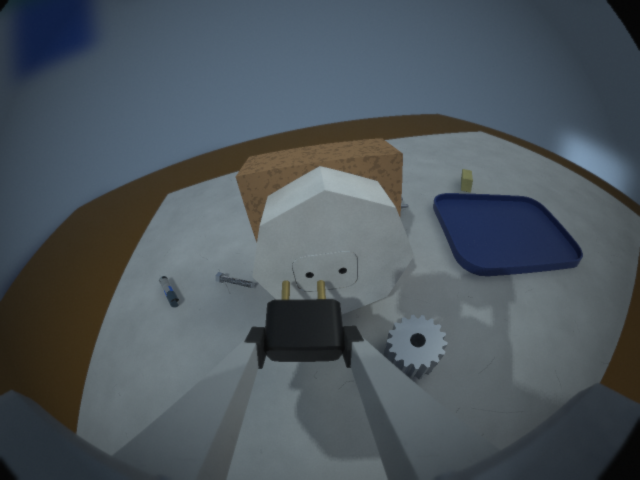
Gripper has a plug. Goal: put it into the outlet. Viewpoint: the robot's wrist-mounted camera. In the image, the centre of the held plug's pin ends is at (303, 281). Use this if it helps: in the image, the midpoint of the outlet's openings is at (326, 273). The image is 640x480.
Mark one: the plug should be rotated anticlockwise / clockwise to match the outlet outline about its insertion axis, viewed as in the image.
anticlockwise

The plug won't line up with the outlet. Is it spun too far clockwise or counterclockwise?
It's spun 9° too far clockwise.

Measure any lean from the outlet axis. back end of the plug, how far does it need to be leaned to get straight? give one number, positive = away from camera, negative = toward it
-10°
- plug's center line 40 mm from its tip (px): (304, 352)
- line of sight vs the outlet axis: 45°
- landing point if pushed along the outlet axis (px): (303, 274)
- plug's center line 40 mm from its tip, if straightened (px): (304, 347)
